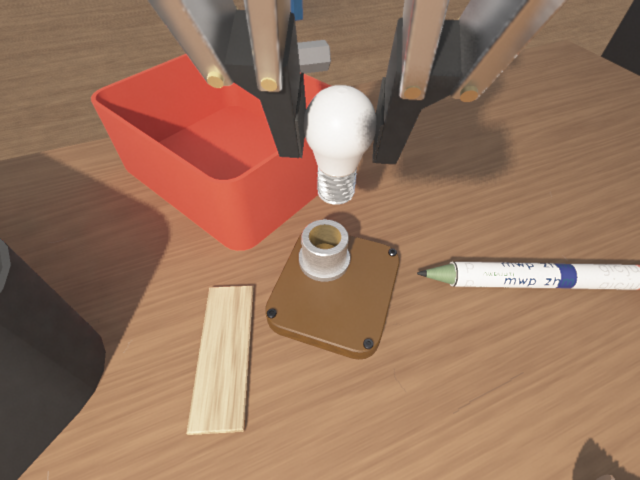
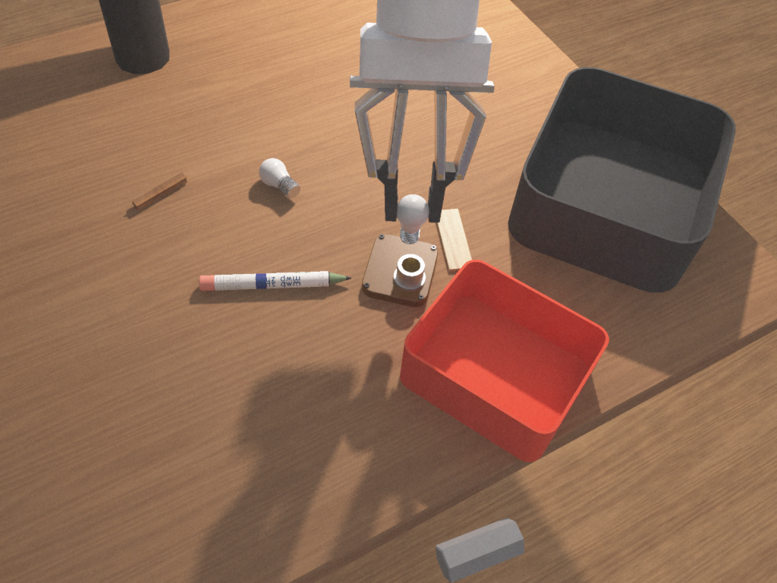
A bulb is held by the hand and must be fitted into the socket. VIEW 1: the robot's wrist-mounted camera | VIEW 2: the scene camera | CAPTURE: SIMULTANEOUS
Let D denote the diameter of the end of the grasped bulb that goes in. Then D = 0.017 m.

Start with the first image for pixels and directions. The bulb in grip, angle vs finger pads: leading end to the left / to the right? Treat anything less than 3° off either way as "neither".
neither
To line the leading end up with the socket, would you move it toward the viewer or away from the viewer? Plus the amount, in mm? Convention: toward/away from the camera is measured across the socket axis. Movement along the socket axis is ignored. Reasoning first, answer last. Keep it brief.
The first image: leading end at (335, 192), socket at (325, 236)
The second image: leading end at (409, 237), socket at (411, 264)
Let g be the gap along the axis, d the offset away from the first image's camera, and s the offset to the right in the first image
s ≈ 4.2 mm
In the first image it looks 20.2 mm out along the axis: 0.64 g + 0.76 d - 0.01 s = 20.2
In the second image it looks 23.5 mm out along the axis: 0.6 g - 0.79 d - 0.13 s = 23.5
Solving: g = 35.6 mm, d = -3.4 mm
=> away, 3.4 mm
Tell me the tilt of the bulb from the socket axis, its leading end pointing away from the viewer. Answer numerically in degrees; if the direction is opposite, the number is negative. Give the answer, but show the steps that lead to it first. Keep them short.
Leading end at (335, 192)
30 mm back along its center line: (339, 136)
If it were straight, that would be at (339, 136)
The difference has a component of 0.0 px away from the viewer
At about 1.5 px/mm, that's 0.0 / 1.5 = 0.0 mm
Its top leans asin(0.0 / 30) = 0° that way
=> 0
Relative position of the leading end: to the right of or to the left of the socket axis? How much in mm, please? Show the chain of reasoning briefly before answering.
Leading end at (335, 192), socket at (325, 236)
Gap along the axis ≈ 35.5 mm
Pushed straight in, it lands at (332, 241)
Its miss has a component of 7.9 px to the right
Scale that way ≈ 1.87 px/mm
Offset = 7.9 / 1.87 = 4.2 mm
=> right, 4.2 mm
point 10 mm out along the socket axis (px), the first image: (325, 223)
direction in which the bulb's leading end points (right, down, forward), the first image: [-0.01, 0.64, 0.77]
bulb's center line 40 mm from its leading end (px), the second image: (413, 207)
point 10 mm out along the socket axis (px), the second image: (412, 258)
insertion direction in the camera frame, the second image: [-0.06, 0.57, 0.82]
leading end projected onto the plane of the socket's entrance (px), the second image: (406, 261)
